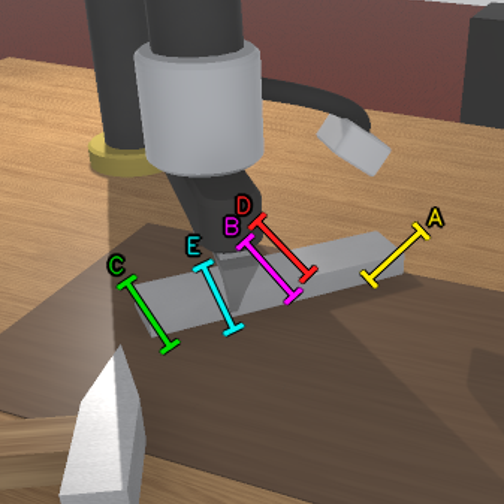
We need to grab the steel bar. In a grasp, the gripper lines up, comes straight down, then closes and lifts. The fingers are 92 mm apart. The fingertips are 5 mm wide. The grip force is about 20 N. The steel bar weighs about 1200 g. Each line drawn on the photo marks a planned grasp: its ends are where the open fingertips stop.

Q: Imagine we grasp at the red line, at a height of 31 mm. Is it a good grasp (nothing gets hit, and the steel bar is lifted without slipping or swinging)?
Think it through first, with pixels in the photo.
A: Open fingertips: [257, 221] and [308, 274]
Way in: clear.
Between the pads: nothing. They close 13 mm short of it.
Answer: No.
